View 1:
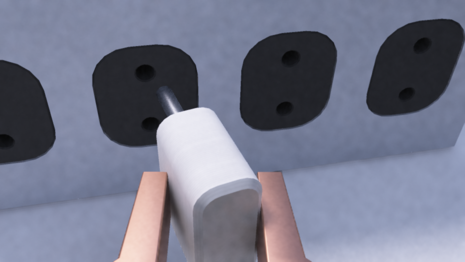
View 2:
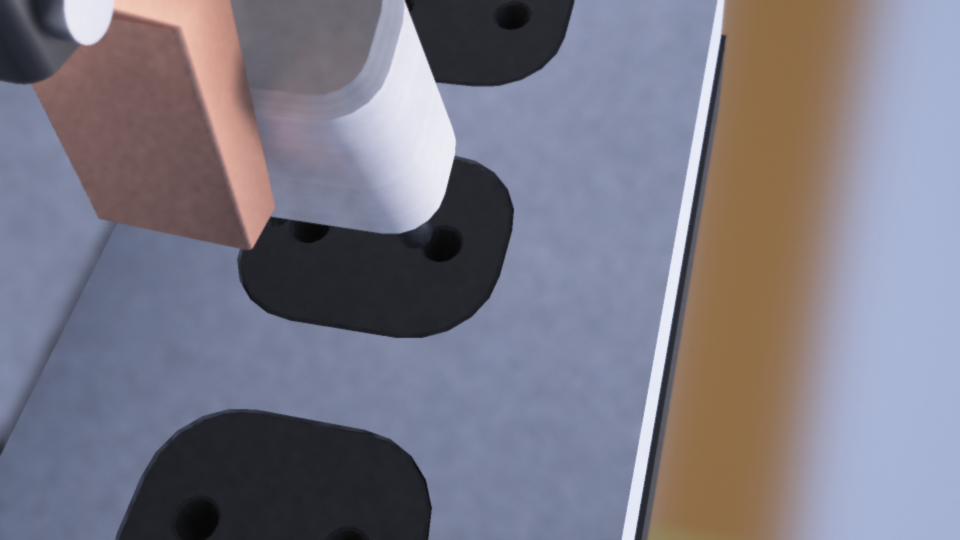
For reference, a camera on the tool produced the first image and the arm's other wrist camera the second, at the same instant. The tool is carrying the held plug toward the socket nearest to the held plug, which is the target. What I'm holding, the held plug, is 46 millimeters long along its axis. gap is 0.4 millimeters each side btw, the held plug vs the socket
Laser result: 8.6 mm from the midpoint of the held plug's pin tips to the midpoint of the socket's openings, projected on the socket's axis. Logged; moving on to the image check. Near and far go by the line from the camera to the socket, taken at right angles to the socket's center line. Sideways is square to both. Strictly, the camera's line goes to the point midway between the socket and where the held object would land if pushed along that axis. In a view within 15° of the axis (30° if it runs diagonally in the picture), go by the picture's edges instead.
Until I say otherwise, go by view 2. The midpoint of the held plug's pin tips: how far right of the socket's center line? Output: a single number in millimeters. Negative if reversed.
-3.0
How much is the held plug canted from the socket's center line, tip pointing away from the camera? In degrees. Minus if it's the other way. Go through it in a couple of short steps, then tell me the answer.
Tip at (345, 223)
30 mm back along its center line: (264, 108)
If it were straight, that would be at (276, 59)
The difference has a component of 36.5 px closer to the camera
At about 7.03 px/mm, that's 36.5 / 7.03 = 5.2 mm
Its tail end leans asin(5.2 / 30) = 10° that way, so its tip points farther from the camera
So: 10
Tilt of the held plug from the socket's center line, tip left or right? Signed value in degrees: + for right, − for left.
6
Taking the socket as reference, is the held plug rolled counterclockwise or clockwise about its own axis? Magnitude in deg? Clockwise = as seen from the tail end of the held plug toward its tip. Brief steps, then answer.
Across its tip, its midline runs from (341, 238) to (349, 208)
Matched to the socket, that would run from (341, 238) to (349, 208)
So it's rolled about 0°
So: 0 degrees
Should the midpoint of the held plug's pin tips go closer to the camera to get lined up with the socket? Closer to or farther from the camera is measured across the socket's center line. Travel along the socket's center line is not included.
no
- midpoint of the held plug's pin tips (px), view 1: (165, 118)
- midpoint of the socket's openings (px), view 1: (148, 100)
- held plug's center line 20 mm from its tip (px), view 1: (189, 164)
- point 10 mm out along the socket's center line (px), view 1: (151, 121)
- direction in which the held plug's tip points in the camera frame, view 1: [-0.40, -0.60, 0.69]
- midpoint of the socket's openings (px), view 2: (374, 234)
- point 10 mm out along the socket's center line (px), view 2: (358, 191)
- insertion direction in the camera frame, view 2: [0.13, 0.52, 0.84]
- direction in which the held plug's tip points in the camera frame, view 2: [0.15, 0.34, 0.93]
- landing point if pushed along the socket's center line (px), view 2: (360, 258)
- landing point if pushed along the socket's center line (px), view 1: (162, 100)
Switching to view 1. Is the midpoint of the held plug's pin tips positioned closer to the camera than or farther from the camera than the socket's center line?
farther
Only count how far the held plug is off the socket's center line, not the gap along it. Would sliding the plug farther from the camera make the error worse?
Yes
